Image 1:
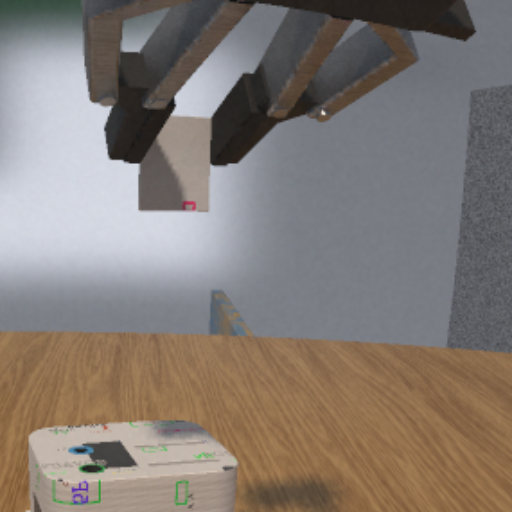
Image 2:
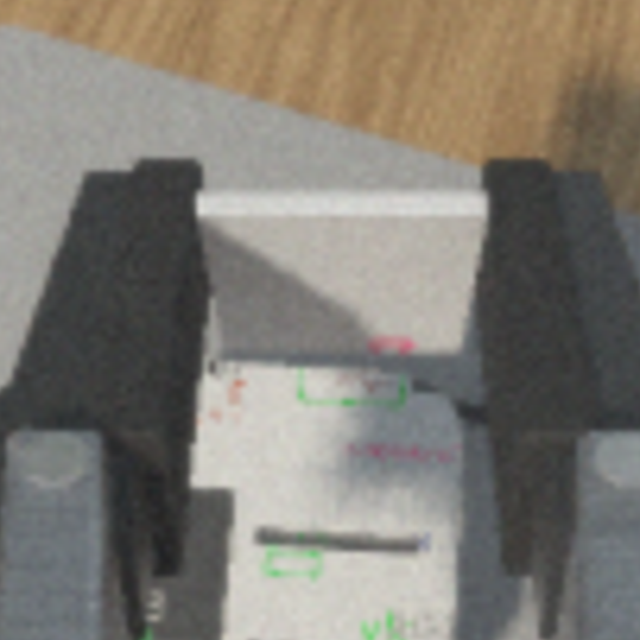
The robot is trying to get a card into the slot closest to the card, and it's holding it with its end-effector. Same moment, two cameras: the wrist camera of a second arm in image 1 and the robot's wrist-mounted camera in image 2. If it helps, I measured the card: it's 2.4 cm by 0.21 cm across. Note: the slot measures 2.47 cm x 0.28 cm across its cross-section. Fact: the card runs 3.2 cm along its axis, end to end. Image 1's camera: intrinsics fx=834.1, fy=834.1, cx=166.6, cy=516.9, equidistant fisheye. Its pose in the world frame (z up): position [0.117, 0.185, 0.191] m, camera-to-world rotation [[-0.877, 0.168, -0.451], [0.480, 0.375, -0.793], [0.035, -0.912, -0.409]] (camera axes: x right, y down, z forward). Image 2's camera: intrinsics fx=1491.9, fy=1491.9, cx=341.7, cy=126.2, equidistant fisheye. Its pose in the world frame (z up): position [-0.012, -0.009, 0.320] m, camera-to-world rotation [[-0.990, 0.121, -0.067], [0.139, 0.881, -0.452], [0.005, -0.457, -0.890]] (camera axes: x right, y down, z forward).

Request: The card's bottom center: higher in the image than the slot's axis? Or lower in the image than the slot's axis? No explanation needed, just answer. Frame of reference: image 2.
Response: Higher
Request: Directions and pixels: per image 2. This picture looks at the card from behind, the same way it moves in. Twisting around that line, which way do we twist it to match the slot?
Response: Clockwise.
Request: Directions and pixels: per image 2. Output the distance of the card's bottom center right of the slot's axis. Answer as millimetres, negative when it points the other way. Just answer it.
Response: 0.3
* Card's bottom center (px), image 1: [173, 211]
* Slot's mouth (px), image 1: [169, 444]
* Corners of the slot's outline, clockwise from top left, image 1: [133, 445], [201, 440], [204, 443], [136, 447]
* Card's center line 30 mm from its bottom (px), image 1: [175, 121]
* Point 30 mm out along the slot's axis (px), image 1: [172, 360]
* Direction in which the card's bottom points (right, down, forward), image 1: [-0.02, 0.92, 0.38]
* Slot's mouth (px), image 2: [337, 540]
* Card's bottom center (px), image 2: [342, 341]
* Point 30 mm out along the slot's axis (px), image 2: [338, 496]
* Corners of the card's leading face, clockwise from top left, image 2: [224, 331], [459, 331], [460, 351], [224, 351]
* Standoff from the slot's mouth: 80.1 mm
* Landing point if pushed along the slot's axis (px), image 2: [339, 510]
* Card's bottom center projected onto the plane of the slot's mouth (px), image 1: [165, 440]
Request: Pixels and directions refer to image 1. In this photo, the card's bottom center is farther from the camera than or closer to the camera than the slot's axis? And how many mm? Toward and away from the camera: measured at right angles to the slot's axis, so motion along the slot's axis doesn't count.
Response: Farther, 4.4 mm
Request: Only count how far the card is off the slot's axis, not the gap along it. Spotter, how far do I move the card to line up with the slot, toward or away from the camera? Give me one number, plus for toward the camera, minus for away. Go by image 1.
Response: +4.4 mm
